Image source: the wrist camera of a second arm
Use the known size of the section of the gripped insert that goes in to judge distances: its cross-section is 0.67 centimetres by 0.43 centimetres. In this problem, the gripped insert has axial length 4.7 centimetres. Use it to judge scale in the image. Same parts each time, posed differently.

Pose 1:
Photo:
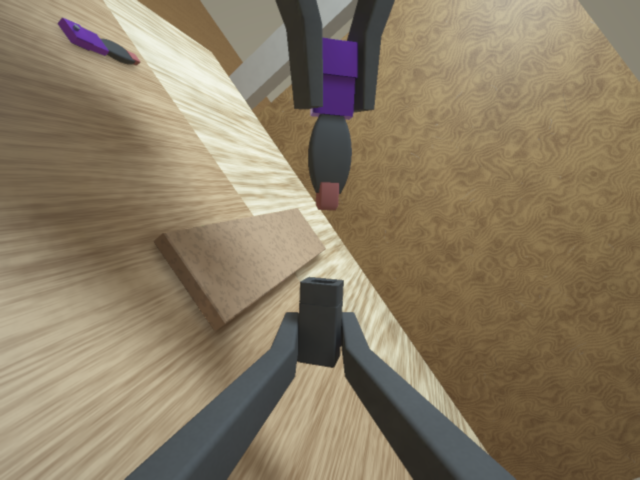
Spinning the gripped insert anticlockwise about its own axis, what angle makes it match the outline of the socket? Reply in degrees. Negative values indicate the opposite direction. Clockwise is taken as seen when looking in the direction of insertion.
-25.8
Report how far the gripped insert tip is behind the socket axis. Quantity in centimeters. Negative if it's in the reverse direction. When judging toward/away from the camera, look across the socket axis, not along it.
+0.24
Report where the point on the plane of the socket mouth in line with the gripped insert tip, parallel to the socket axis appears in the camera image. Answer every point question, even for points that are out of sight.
[324, 279]

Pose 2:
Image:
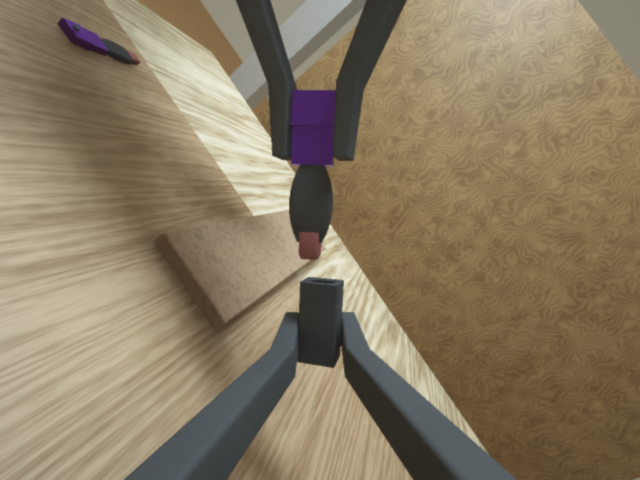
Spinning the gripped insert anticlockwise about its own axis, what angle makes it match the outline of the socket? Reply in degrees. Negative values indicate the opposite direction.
-7.5
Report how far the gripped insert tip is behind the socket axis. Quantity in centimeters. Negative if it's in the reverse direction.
+0.06
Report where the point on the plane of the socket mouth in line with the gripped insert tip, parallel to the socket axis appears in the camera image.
[307, 279]

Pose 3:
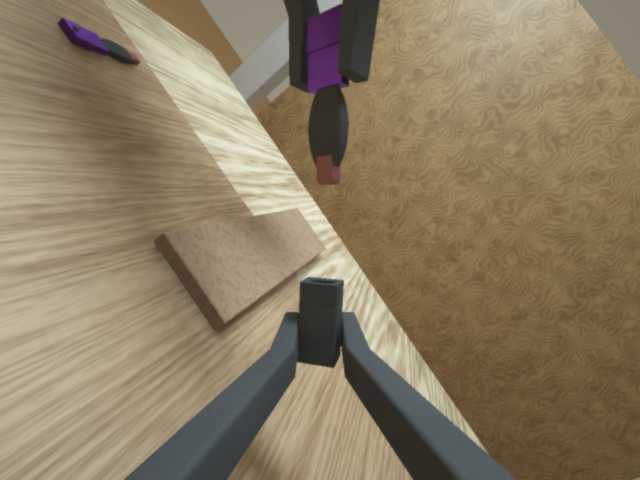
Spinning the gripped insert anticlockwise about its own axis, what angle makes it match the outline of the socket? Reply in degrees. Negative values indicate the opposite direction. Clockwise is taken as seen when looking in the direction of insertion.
+23.4
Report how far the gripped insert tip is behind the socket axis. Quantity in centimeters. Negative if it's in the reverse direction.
+0.20
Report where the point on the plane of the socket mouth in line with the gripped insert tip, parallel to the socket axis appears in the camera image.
[323, 279]

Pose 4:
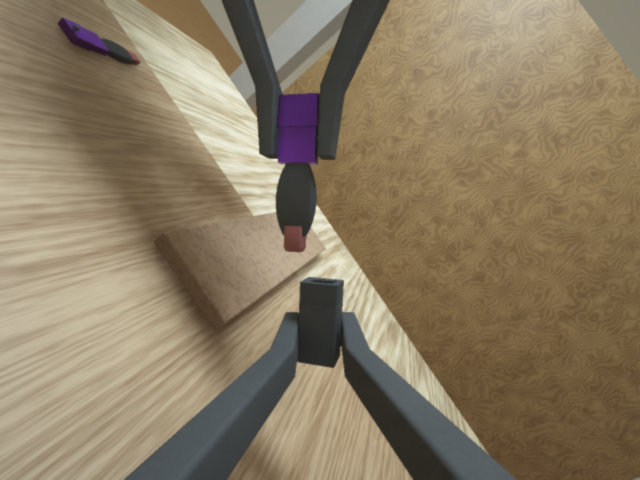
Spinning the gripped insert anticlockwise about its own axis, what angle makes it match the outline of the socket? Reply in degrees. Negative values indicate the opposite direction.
-0.1
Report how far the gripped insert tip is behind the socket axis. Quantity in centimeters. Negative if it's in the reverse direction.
+0.68
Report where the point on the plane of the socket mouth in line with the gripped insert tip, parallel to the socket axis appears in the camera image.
[292, 275]

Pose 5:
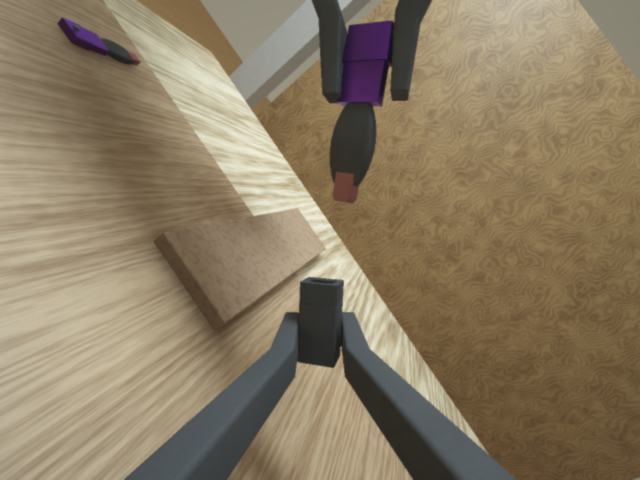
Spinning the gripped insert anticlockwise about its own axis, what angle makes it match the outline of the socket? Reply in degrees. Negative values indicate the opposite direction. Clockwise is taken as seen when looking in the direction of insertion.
+14.8
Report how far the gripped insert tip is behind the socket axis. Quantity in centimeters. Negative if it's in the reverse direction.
-0.11
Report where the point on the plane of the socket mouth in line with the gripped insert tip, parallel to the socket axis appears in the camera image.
[338, 282]

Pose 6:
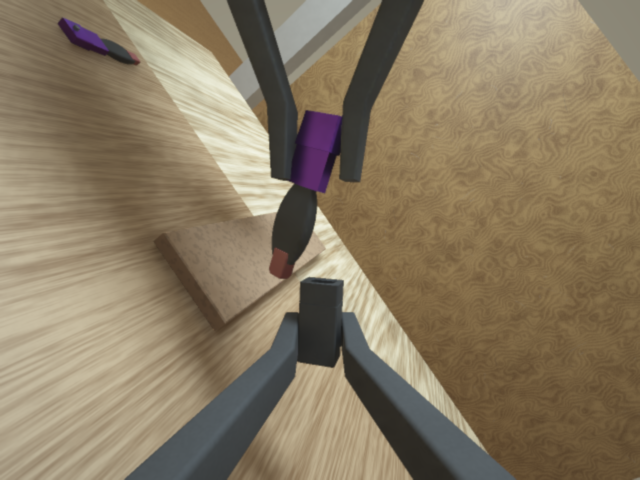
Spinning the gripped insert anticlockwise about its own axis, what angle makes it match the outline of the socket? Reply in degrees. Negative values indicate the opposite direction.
+21.5
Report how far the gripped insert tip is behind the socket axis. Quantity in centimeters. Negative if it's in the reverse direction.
+0.10
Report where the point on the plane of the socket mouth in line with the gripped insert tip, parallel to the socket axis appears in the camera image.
[278, 278]

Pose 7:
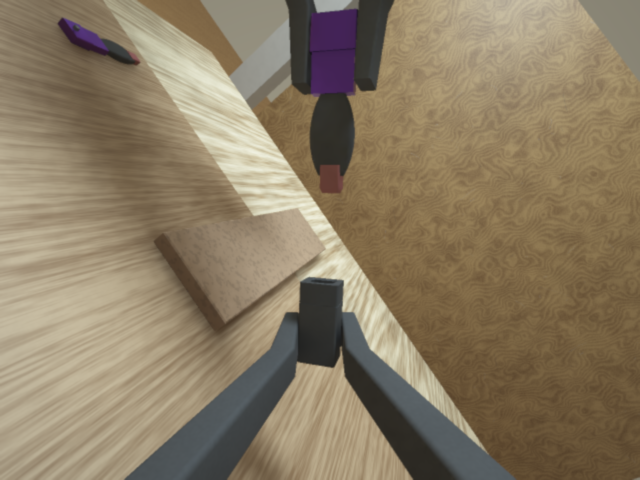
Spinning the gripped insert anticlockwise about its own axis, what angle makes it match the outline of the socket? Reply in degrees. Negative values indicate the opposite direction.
-0.1
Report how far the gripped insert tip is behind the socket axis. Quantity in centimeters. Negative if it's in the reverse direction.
+0.10
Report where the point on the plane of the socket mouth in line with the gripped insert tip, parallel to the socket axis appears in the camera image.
[326, 280]

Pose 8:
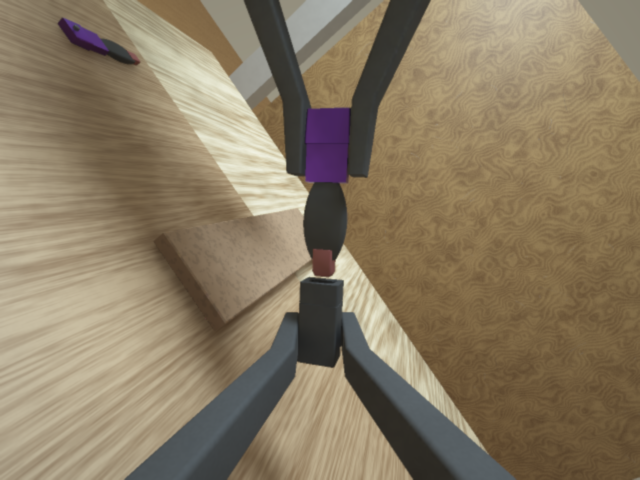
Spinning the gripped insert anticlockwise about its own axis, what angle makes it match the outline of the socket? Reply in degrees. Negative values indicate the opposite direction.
0.0
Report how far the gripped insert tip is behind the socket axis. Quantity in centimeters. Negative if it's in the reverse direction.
0.00
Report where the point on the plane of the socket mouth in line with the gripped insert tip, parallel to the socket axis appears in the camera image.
[322, 280]
